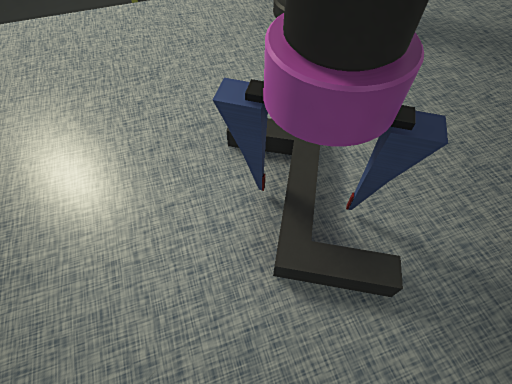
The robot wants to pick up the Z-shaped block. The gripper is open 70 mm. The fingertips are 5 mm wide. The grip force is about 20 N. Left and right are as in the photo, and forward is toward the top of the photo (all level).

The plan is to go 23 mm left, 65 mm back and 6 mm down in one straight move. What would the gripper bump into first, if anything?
The Z-shaped block
